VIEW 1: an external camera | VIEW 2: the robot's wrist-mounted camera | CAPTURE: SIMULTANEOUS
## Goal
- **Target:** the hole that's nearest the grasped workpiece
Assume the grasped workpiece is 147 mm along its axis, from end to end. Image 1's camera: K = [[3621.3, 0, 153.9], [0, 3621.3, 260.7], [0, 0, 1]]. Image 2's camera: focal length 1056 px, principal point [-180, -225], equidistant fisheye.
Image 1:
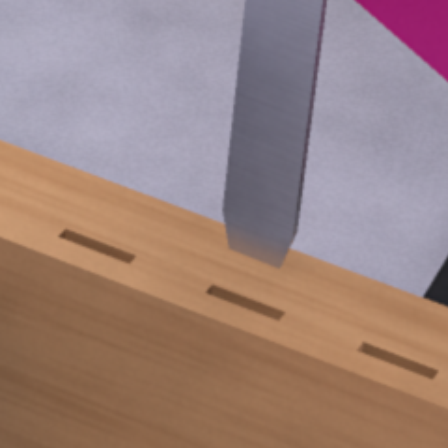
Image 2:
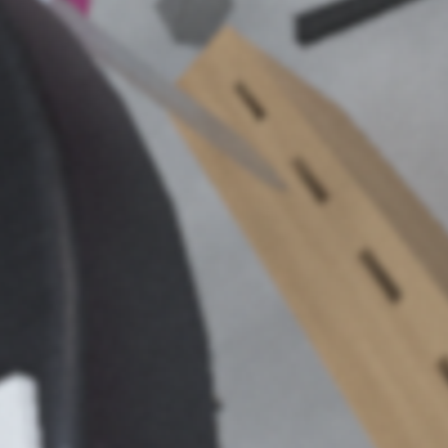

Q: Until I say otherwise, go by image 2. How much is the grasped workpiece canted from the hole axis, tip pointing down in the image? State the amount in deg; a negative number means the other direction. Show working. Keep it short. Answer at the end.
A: Tip at [277, 177]
50 mm back along its center line: [104, 47]
If it were straight, that would be at [96, 66]
The difference has a component of 20.8 px up in the image
At about 6.38 px/mm, that's 20.8 / 6.38 = 3.3 mm
Its rear end leans asin(3.3 / 50) = 4° that way, so its tip points down in the image
So: +4
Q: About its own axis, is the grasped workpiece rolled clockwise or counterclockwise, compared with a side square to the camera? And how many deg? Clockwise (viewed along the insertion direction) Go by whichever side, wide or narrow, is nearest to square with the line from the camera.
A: Clockwise, 12°
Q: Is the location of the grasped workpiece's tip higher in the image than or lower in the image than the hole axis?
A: Lower
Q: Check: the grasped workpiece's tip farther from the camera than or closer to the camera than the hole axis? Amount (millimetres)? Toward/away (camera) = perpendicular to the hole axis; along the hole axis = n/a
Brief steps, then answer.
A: Image 2: tip at [277, 177], hole at [309, 180]
Image 1: tip at [255, 257], hole at [245, 302]
Let g be the gap along the axis, d the offset away from image 2's camera, and s the offset downward in image 2
s ≈ 2.7 mm
In image 2 it looks 5.3 mm out along the axis: 0.66 g + 0.76 d - 0.01 s = 5.3
In image 1 it looks 0.9 mm across the axis (right is positive): 0.99 d + 0.13 s = 0.9
Solving: g = 7.4 mm, d = 0.6 mm
So: Farther, 0.6 mm
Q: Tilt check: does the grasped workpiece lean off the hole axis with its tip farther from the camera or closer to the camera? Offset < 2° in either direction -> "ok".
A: ok
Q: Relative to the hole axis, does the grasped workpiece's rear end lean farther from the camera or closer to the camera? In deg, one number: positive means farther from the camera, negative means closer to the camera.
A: +1
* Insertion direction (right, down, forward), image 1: [-0.06, 0.78, 0.63]
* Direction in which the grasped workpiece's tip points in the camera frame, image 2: [0.76, 0.60, 0.23]
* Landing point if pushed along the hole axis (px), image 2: [299, 191]
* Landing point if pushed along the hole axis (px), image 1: [251, 293]
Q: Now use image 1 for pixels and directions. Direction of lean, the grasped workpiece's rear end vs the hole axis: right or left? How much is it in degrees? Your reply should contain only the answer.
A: Right, 1°
